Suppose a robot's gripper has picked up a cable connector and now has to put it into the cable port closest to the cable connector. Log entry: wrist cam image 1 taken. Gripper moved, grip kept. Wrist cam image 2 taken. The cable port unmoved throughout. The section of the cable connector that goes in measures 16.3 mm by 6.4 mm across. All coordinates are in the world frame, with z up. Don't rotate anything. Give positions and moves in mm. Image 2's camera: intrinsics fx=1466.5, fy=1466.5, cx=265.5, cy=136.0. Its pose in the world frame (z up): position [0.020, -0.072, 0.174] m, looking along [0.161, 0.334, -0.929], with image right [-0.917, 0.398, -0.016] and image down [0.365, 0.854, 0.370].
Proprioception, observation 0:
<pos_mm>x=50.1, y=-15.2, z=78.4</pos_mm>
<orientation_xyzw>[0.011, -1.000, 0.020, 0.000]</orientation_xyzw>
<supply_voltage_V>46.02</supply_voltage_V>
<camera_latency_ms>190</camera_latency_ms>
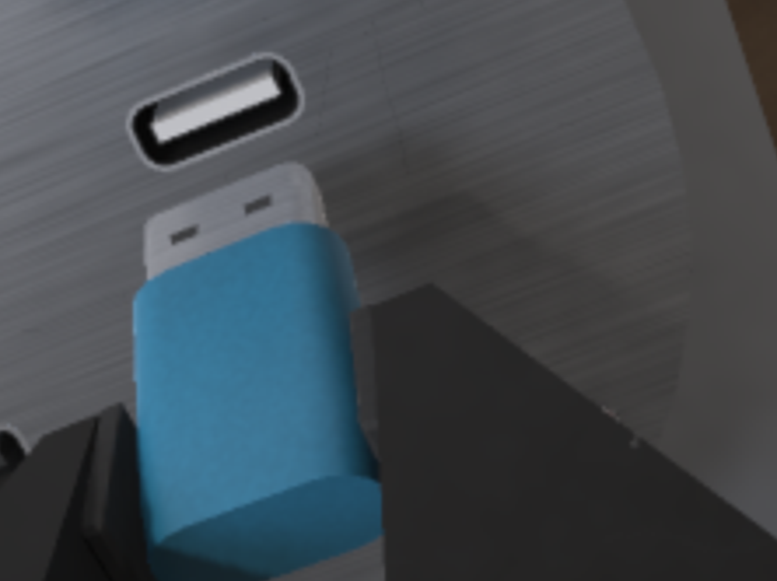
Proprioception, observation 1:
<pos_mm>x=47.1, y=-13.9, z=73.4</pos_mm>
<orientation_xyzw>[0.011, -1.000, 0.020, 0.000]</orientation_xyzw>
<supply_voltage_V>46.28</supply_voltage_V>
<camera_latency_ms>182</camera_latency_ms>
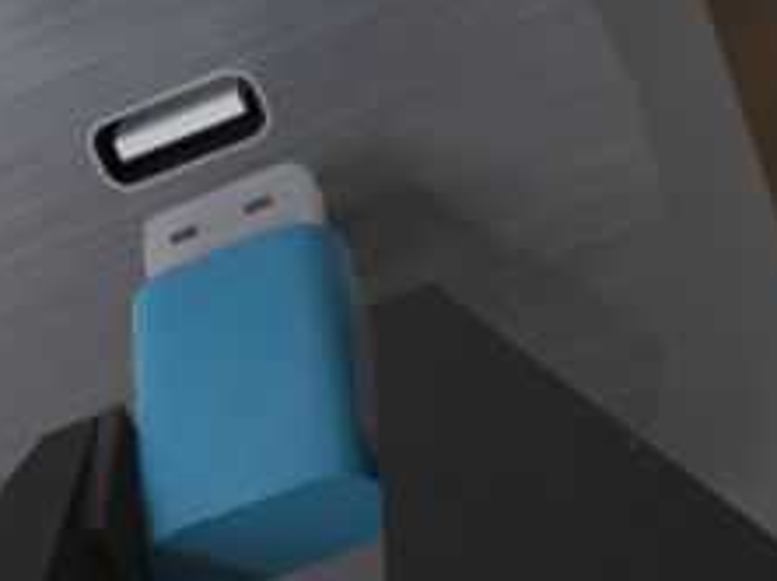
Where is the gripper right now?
x=47.1, y=-13.9, z=73.4
